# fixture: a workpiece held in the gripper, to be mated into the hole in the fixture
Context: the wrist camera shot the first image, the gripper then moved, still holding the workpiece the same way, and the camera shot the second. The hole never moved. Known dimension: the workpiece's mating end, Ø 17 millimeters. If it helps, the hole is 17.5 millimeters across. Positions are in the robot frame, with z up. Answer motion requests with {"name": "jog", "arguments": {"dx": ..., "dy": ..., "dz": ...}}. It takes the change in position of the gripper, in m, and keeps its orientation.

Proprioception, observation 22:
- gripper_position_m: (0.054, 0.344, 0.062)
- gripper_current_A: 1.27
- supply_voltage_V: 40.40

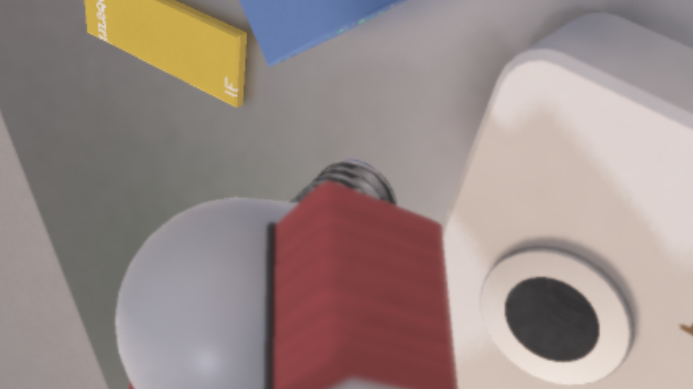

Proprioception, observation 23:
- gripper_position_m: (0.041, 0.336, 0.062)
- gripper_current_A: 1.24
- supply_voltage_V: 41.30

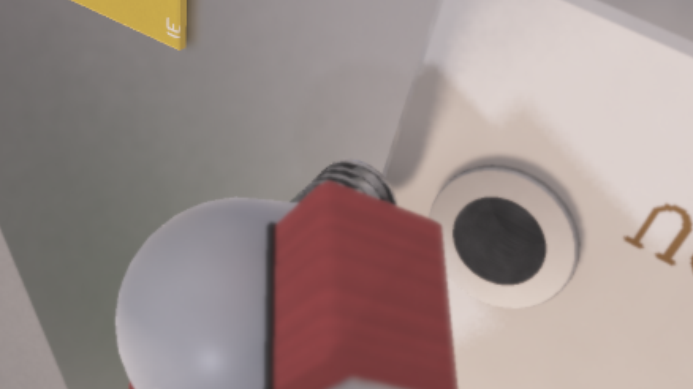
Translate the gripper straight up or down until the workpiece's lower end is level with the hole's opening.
{"name": "jog", "arguments": {"dx": 0.000, "dy": 0.000, "dz": -0.004}}
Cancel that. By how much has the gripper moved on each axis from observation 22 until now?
(-0.013, -0.008, 0.000)
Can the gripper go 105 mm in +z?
{"name": "jog", "arguments": {"dx": 0.000, "dy": 0.000, "dz": 0.105}}
